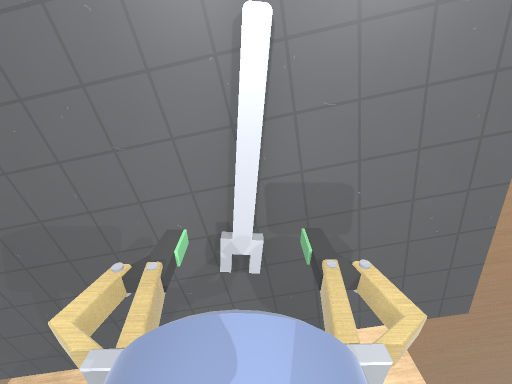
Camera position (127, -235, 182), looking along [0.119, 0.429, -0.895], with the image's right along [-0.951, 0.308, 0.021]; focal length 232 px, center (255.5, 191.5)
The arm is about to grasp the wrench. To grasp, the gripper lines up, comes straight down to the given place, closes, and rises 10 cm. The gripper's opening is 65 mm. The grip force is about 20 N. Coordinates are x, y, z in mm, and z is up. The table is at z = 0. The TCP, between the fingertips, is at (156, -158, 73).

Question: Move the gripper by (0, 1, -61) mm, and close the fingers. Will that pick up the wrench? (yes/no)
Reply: no

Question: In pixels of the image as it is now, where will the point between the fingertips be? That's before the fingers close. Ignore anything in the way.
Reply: (246, 190)

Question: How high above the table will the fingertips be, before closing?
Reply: 13 mm
